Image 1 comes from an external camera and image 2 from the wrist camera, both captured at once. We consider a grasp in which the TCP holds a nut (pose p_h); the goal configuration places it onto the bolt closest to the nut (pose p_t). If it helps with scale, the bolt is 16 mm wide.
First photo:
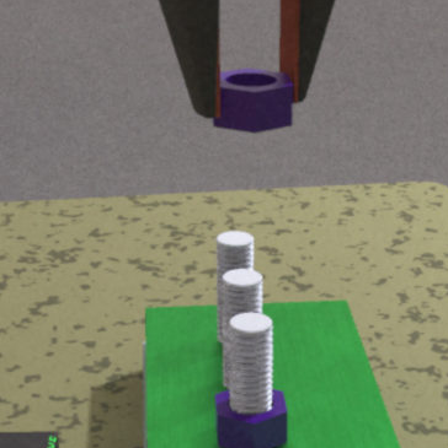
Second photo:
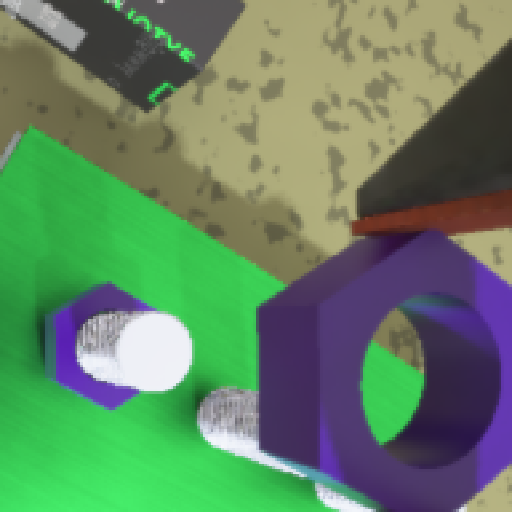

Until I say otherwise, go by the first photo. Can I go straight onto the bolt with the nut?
Yes. It's lined up and straight, so guide it straight on.
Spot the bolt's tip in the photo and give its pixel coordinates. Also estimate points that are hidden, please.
(250, 321)
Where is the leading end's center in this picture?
(251, 119)
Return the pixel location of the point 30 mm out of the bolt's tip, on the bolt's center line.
(250, 244)
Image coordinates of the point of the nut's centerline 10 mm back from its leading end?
(251, 90)
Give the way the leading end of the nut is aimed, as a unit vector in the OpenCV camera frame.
[-0.03, 0.90, 0.42]
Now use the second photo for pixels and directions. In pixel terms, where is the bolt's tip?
(155, 351)
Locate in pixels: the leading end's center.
(362, 373)
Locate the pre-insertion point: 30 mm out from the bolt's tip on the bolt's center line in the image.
(213, 358)
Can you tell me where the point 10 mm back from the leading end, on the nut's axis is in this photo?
(414, 379)
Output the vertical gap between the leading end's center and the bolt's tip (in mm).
75 mm
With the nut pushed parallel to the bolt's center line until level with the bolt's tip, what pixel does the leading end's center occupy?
(153, 350)
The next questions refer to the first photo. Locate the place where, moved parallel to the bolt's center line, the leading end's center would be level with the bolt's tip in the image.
(250, 322)
